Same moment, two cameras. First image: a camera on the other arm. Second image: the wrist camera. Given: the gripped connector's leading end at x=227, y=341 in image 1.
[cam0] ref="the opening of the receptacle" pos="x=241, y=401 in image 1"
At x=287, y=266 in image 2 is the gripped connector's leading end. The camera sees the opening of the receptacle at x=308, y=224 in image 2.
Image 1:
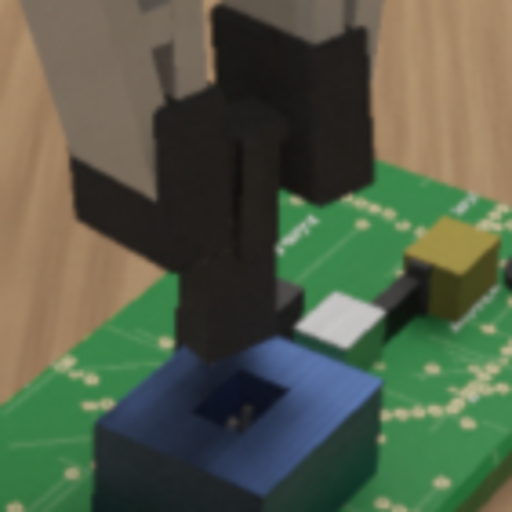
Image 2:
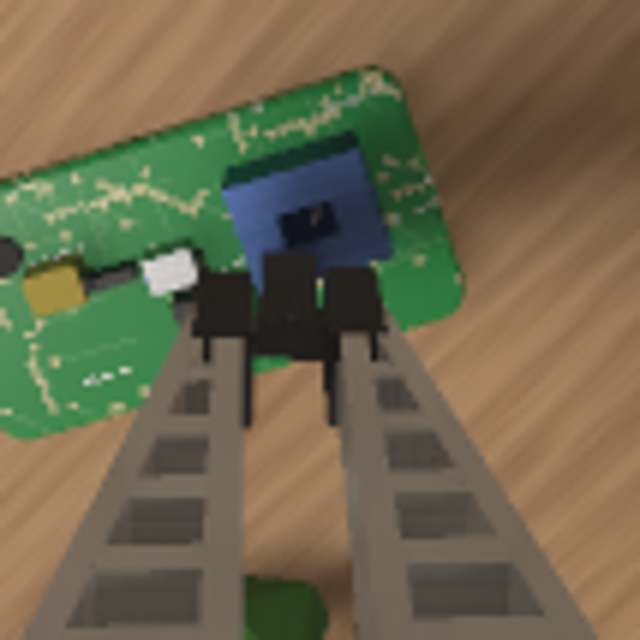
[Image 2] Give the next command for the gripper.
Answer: Turn the gripped connector 22.8° counterclockwise, as seen from its rear end. Shift the gripped connector 3.1 mm right and 6.1 mm towards the camera. Then guide it straight in.
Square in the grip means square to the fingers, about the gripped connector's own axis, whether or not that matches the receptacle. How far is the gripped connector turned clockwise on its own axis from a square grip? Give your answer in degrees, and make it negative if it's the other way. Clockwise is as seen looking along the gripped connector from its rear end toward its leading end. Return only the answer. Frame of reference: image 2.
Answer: +4.5
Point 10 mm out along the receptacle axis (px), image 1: x=245, y=307
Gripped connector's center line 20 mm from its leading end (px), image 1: x=228, y=153
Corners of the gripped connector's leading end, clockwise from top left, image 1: x=177, y=342, x=246, y=316, x=277, y=340, x=206, y=367
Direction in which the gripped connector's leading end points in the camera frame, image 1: [-0.01, 0.94, 0.35]
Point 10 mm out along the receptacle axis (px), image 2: x=308, y=250
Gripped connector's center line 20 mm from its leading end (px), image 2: x=288, y=329
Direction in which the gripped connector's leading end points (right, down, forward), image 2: [-0.02, -0.30, 0.95]
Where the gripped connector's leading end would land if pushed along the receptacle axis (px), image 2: x=287, y=261
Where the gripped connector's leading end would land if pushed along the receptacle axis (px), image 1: x=226, y=358
